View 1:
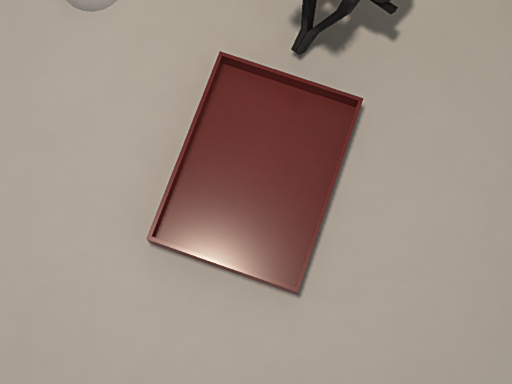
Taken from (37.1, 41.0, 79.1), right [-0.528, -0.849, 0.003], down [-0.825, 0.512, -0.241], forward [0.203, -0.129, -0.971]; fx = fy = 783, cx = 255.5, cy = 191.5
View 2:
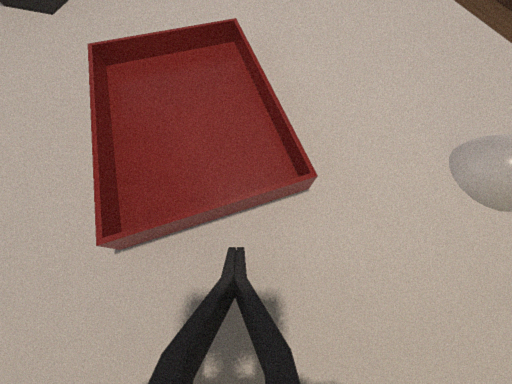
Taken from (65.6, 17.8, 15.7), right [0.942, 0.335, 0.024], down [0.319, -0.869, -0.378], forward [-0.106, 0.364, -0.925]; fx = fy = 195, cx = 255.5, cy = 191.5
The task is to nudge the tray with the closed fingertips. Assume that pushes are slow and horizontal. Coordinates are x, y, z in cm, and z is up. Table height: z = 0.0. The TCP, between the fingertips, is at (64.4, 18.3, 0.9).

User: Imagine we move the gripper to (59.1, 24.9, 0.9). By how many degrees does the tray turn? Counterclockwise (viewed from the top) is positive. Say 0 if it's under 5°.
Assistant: 0

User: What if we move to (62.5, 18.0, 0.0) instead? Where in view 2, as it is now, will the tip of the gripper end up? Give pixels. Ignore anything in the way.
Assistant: (213, 254)

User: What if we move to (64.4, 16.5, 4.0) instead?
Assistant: (220, 288)

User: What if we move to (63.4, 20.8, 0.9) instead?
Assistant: (236, 222)
